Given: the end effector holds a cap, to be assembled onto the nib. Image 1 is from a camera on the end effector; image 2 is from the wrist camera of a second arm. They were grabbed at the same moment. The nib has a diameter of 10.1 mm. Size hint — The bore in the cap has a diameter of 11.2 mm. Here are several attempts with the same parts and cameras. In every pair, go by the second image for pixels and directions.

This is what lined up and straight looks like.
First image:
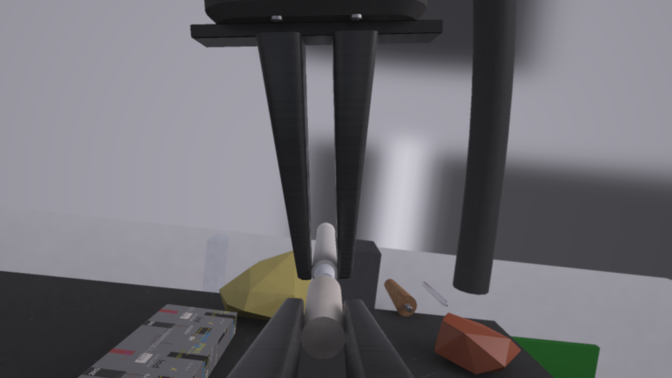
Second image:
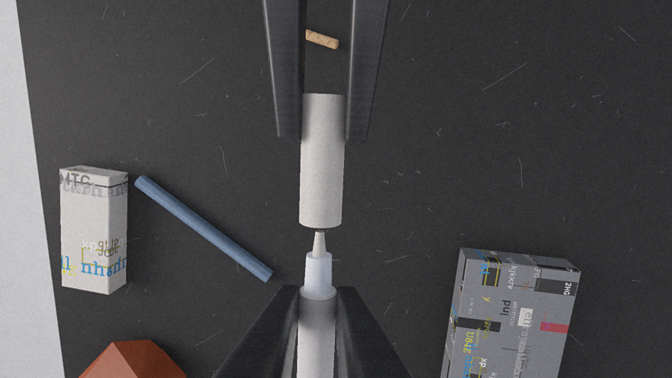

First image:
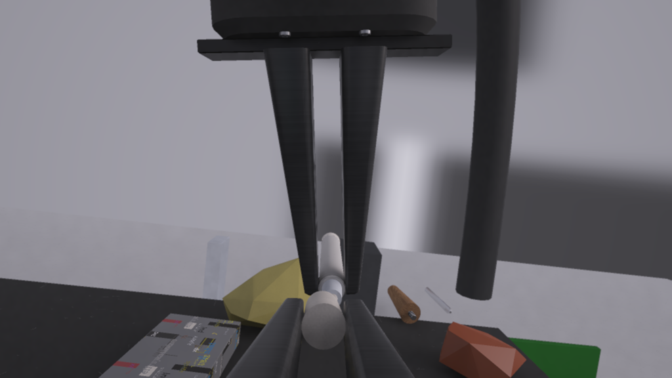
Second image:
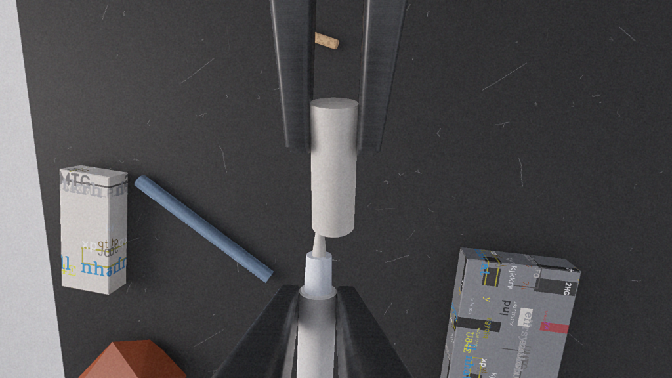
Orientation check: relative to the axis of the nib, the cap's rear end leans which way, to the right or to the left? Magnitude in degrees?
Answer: 2 degrees left
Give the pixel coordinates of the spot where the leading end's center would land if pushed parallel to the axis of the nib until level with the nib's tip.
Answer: (332, 231)
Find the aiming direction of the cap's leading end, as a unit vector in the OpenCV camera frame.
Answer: [-0.01, 0.90, 0.43]
